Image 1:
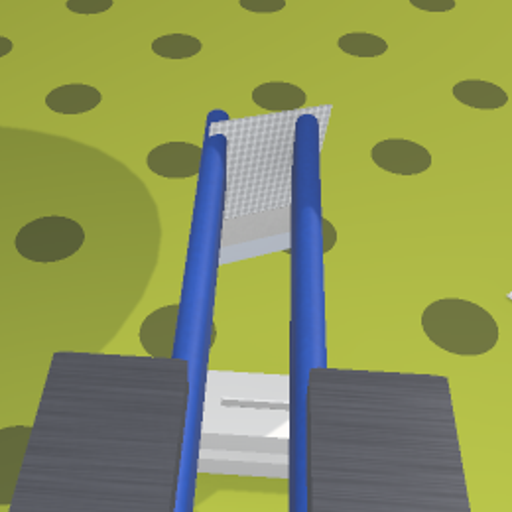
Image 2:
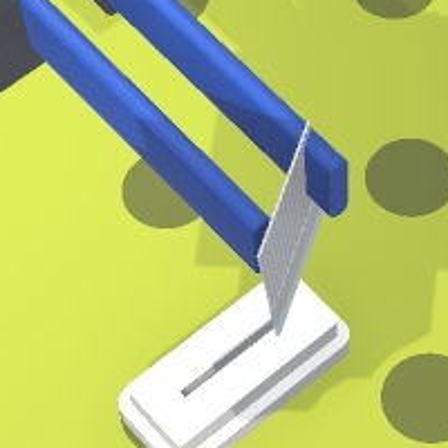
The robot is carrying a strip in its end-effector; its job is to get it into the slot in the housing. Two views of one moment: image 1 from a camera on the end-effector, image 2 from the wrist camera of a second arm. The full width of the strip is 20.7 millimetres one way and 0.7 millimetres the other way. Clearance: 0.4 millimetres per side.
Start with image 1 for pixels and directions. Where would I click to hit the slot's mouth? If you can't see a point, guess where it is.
(281, 405)

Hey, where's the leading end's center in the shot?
(245, 257)

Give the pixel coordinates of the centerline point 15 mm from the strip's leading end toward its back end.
(259, 187)

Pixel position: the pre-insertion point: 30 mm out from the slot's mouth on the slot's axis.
(292, 291)

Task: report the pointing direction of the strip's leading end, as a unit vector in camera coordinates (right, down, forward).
[-0.13, 0.79, 0.61]

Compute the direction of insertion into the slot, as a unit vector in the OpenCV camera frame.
[-0.02, 0.77, 0.64]

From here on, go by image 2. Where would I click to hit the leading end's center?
(300, 273)

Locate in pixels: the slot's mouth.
(233, 353)

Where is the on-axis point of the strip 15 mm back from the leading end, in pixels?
(292, 231)

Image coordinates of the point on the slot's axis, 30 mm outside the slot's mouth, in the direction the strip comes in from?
(222, 263)

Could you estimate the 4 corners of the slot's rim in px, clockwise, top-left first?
(179, 390), (280, 311), (286, 317), (185, 396)

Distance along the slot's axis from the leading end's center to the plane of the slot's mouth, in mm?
28.9 mm

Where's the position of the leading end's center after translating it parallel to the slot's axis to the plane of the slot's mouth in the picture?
(304, 359)

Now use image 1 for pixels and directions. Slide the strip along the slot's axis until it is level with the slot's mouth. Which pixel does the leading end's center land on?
(240, 366)

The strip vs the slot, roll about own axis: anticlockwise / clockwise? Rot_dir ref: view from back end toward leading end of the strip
anticlockwise

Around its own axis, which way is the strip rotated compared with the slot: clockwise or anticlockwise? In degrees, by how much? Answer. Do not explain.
30° anticlockwise

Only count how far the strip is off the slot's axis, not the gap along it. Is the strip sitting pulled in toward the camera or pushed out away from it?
Pushed out away from the camera, 8.2 mm.

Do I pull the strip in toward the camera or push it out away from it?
Pull it in toward the camera, 8.2 mm.

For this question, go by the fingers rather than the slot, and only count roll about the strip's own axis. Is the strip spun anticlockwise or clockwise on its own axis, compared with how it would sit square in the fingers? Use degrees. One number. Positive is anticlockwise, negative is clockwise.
30

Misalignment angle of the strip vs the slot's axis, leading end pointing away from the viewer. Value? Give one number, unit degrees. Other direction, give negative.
-3

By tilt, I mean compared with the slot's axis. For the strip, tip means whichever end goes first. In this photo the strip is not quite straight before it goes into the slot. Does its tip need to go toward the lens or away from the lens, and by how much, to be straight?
Away from the lens, 3°

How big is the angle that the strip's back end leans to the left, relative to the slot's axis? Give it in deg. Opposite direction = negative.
-6

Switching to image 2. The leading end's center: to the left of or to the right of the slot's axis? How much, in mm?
11.4 mm right

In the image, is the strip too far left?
No

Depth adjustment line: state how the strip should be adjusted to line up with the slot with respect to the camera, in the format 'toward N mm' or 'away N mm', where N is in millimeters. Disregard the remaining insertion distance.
away 2.1 mm

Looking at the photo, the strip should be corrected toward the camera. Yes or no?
No
